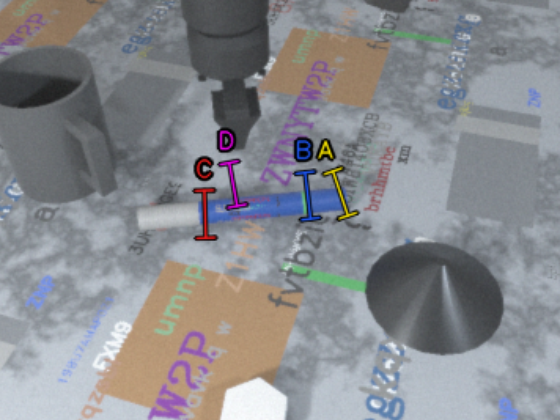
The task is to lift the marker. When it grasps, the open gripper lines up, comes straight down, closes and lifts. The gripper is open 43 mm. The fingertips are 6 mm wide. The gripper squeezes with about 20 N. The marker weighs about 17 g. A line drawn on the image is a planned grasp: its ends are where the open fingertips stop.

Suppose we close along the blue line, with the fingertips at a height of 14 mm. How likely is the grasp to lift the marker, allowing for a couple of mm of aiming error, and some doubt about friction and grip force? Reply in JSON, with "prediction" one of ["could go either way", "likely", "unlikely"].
{"prediction": "unlikely"}
